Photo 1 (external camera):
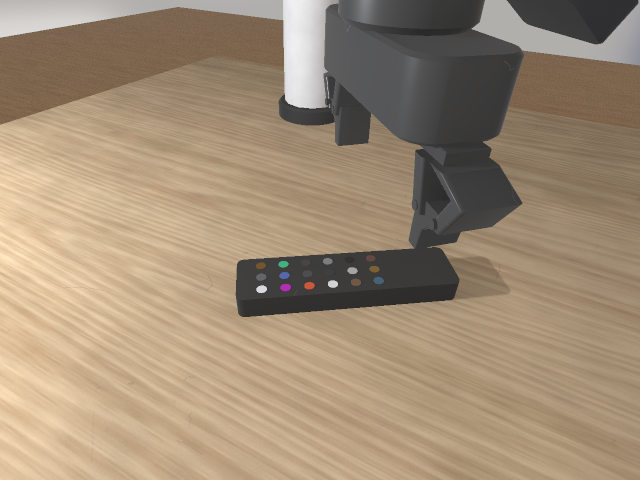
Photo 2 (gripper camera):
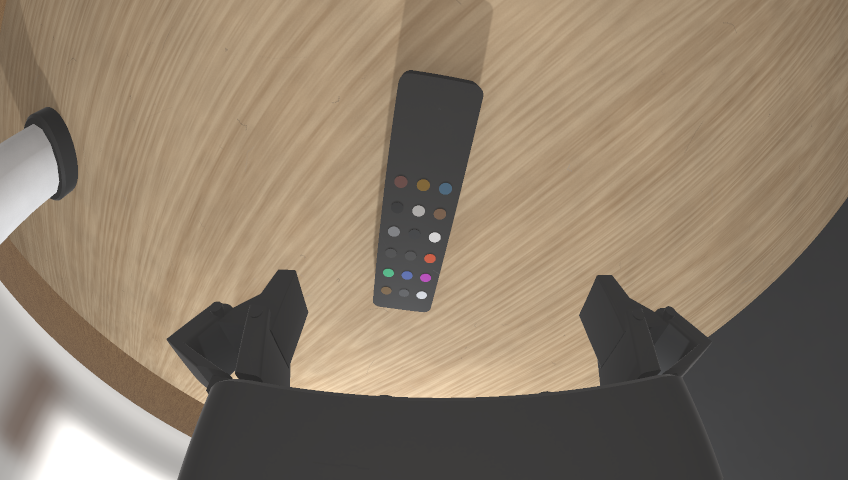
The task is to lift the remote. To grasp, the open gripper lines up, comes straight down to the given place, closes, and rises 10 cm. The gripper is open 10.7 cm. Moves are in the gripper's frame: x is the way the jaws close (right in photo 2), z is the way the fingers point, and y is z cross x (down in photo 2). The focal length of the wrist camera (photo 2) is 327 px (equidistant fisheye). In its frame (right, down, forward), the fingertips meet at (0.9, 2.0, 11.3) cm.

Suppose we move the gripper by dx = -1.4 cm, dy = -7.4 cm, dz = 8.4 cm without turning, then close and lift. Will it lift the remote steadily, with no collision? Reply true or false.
false

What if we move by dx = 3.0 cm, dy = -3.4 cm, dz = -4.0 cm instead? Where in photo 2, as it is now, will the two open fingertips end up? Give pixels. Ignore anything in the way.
(349, 322) and (743, 302)

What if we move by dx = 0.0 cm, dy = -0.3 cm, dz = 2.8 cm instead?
(319, 242) and (567, 247)
